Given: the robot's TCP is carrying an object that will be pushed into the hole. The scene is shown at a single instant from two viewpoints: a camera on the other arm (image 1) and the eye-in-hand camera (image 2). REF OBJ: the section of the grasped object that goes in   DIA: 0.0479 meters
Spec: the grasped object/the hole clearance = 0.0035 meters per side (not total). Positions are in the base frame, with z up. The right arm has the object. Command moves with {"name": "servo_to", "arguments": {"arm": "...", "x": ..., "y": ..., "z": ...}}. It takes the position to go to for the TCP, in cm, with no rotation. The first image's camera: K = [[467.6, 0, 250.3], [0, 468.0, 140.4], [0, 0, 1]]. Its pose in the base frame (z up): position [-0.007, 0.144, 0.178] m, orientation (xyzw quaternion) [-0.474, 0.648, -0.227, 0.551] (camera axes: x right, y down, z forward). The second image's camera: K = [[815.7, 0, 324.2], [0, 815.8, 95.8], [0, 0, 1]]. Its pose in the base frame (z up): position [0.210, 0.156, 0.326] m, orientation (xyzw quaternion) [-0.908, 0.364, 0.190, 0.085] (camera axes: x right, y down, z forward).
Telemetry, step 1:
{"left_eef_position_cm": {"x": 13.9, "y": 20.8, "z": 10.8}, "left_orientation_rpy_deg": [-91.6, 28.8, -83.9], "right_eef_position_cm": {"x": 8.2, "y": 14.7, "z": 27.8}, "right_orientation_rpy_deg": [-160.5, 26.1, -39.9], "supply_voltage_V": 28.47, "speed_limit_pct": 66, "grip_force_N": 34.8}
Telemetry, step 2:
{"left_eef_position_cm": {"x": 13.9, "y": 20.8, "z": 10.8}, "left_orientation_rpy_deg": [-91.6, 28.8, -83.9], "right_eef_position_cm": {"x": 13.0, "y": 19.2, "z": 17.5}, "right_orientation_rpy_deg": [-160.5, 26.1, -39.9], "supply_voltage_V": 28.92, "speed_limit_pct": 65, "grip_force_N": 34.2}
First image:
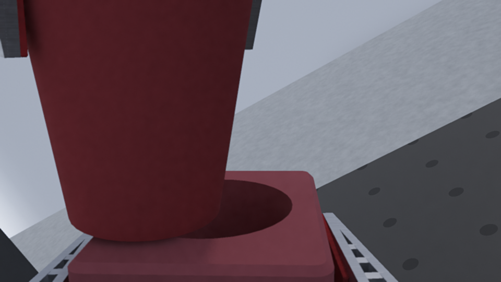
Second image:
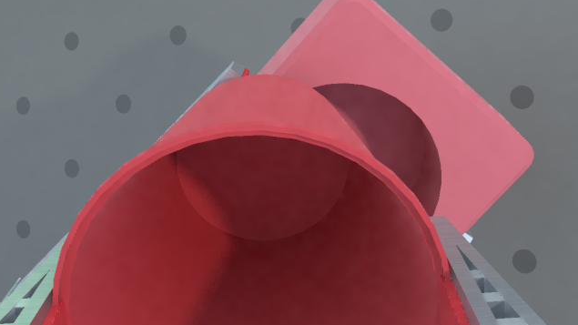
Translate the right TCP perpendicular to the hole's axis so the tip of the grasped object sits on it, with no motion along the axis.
{"name": "servo_to", "arguments": {"arm": "right", "x": 13.9, "y": 17.5, "z": 16.4}}

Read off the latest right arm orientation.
[-160.5, 26.1, -39.9]
